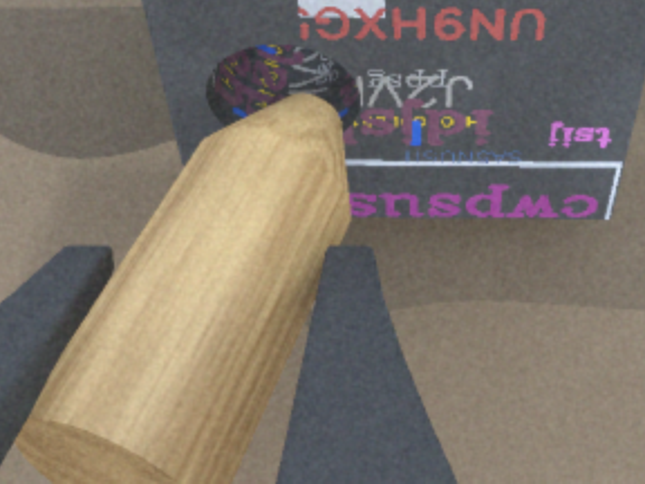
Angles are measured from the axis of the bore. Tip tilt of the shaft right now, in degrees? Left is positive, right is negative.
-18°
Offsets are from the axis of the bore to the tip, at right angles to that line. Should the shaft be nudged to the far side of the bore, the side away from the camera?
Yes
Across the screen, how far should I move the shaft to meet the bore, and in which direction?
4.2 mm to the left
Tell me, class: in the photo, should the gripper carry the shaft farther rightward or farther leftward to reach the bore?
It should carry it farther leftward.
